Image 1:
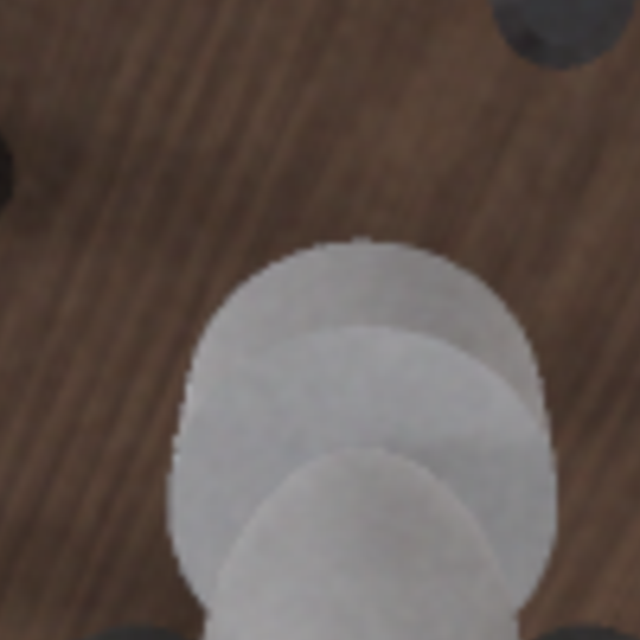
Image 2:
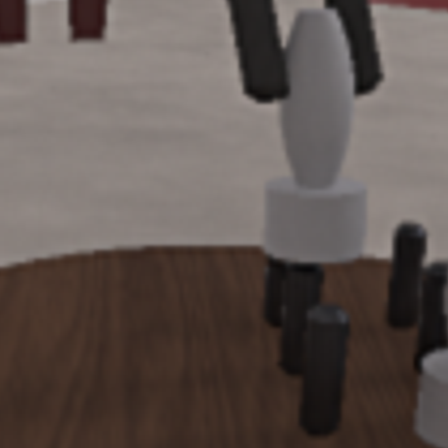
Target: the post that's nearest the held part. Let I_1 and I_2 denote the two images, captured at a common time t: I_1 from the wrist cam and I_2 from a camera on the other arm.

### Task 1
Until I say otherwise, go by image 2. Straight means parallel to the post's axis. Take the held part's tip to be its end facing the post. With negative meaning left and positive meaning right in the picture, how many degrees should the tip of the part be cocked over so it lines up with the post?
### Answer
-3°
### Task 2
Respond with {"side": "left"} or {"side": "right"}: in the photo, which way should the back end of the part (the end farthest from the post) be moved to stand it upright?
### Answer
{"side": "right"}
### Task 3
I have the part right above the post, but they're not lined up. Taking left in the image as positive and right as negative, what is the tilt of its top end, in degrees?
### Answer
3°
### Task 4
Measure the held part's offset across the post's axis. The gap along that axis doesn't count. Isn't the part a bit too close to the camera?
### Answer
Yes
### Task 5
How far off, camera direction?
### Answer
4.1 mm too close to the camera.
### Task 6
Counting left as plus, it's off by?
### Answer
-1.5 mm
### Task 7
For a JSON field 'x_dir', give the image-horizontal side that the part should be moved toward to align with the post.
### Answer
left
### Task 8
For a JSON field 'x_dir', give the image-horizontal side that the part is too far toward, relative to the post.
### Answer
right
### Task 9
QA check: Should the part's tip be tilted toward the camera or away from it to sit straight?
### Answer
The tip should be tilted 2° away from the camera.
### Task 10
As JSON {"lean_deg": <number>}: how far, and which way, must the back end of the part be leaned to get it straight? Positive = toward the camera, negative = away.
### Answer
{"lean_deg": 2}
